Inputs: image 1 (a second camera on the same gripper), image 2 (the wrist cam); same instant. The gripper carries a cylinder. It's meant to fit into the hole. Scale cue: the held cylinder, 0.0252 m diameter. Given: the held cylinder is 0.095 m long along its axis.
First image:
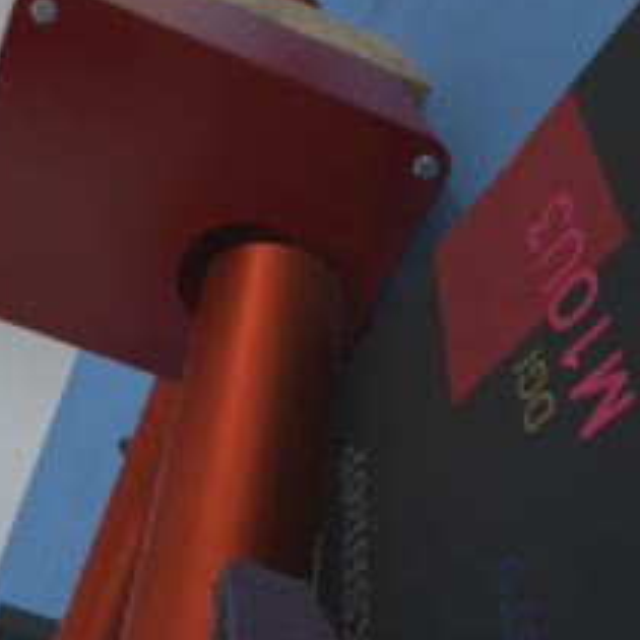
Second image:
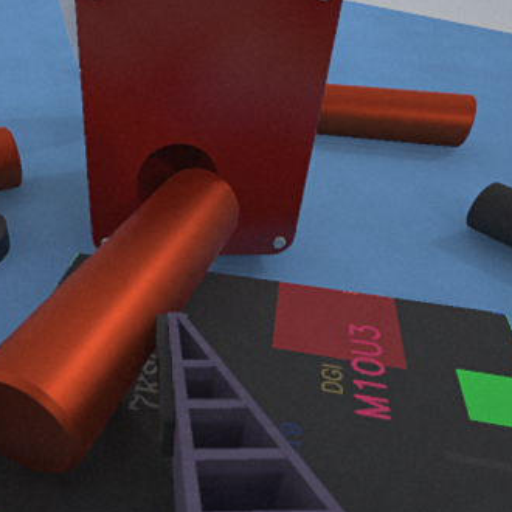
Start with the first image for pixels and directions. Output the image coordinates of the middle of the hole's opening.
(242, 281)
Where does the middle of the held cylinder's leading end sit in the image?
(274, 283)
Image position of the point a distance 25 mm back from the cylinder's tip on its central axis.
(254, 400)
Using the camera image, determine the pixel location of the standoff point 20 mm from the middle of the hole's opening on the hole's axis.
(245, 337)
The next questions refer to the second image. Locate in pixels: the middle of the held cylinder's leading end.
(200, 207)
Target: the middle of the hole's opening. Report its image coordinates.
(177, 184)
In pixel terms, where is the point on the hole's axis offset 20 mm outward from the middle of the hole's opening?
(182, 214)
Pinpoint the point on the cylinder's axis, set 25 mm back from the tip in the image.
(168, 245)
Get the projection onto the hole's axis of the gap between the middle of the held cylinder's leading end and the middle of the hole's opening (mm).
8.7 mm
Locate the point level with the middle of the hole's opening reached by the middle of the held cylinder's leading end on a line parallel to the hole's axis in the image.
(197, 194)
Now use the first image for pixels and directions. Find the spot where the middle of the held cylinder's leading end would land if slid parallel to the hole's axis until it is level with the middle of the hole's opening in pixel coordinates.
(271, 261)
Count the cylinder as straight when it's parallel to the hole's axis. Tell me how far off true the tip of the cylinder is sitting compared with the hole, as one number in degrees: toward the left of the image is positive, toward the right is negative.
-12°
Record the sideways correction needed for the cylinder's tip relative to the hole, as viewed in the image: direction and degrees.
Left, 12°
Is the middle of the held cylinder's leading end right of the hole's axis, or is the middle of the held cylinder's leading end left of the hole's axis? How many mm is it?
Right, 5.9 mm
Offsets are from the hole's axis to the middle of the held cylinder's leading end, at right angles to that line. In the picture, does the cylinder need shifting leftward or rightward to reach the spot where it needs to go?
It needs shifting leftward.
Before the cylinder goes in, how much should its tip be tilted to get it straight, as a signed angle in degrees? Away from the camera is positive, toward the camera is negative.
+23°
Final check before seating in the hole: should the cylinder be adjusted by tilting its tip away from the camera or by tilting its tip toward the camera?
It should be adjusted by tilting its tip 23° away from the camera.
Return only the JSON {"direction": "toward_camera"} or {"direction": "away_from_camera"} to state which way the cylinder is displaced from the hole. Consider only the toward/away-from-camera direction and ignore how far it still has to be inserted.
{"direction": "toward_camera"}
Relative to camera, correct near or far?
Far
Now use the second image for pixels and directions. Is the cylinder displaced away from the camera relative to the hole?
Yes
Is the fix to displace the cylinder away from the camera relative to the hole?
No
